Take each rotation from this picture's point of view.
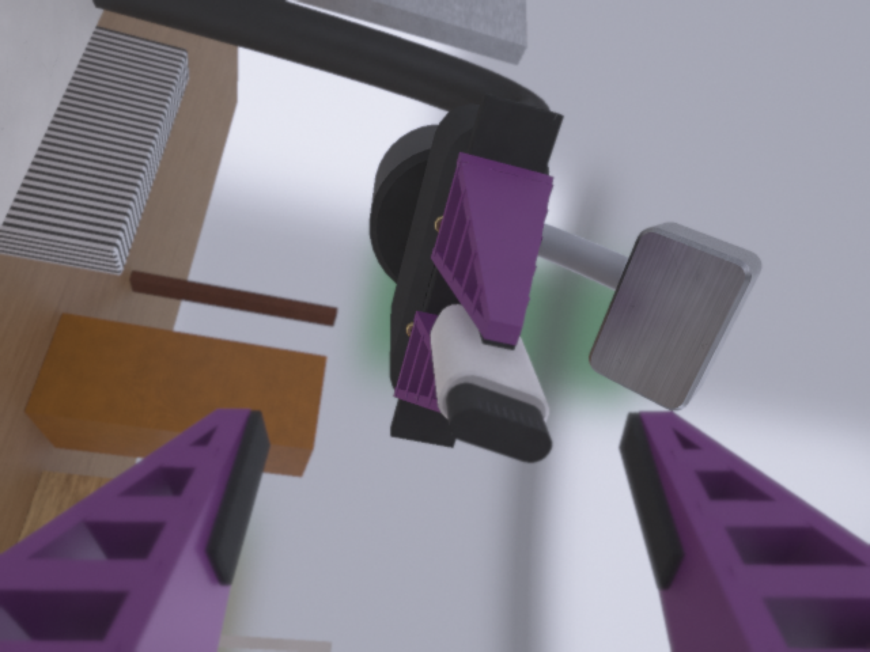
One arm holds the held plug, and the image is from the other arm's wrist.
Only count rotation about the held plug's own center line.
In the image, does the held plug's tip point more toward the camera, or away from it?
toward

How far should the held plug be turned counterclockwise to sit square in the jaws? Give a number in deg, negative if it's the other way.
9

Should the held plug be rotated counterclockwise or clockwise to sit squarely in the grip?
counterclockwise
